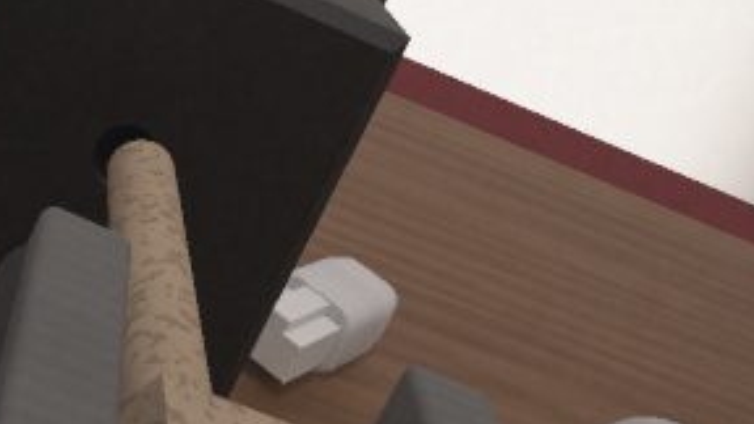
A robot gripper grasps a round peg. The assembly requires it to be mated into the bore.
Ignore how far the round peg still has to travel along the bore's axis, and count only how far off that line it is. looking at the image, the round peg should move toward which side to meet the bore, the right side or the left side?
the left side
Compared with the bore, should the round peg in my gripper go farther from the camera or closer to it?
It should go farther from the camera.
